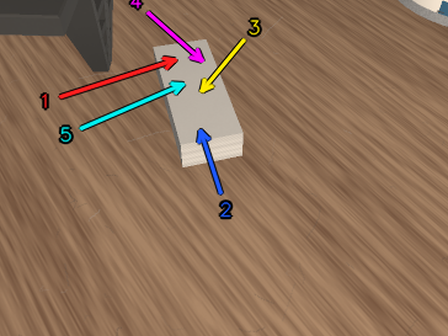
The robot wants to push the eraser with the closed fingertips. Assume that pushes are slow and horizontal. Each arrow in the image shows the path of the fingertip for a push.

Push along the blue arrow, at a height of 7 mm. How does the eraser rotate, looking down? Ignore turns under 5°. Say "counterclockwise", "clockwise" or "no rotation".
no rotation
